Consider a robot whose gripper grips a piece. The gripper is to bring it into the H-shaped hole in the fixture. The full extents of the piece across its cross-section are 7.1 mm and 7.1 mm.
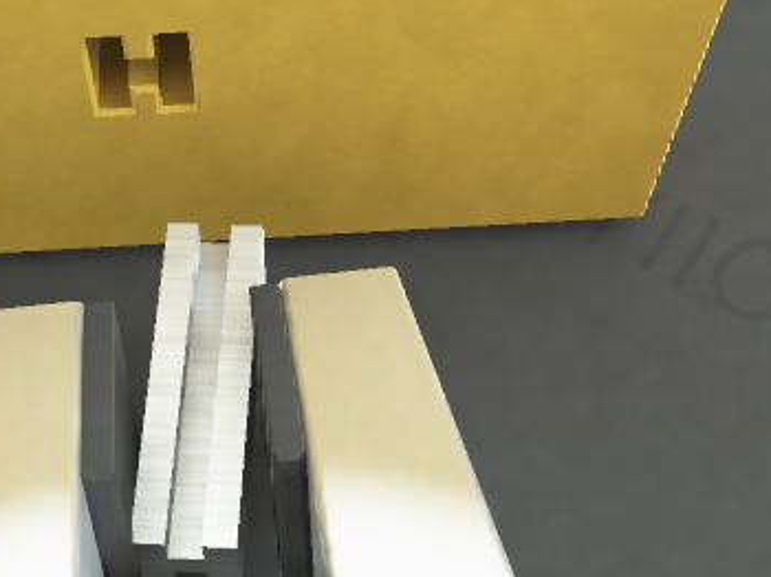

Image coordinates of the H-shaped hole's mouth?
[141, 76]

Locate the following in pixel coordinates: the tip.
[218, 252]

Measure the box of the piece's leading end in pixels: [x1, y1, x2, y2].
[168, 223, 265, 279]

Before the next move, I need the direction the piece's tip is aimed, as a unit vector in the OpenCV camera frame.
[0.07, -0.90, 0.44]

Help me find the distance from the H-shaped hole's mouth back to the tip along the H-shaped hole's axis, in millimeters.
9.2 mm

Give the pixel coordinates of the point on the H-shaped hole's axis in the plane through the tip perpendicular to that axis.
[142, 174]

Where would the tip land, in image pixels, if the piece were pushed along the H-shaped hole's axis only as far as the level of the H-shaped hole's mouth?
[214, 158]

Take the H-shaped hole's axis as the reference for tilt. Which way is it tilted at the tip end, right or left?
right

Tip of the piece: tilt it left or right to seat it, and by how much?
Left by 7°

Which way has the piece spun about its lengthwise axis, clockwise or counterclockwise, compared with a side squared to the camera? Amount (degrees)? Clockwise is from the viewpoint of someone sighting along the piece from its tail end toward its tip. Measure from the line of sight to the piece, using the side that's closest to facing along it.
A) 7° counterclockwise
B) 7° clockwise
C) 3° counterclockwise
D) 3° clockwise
A

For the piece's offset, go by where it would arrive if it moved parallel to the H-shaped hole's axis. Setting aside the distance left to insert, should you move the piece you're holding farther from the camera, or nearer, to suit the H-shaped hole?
Nearer

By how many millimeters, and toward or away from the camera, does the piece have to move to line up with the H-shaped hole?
9.3 mm toward the camera.

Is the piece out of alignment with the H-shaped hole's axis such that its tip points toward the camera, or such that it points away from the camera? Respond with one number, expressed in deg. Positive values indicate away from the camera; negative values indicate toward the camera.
-1

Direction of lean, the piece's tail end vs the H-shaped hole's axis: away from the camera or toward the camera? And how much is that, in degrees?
Away, 1°
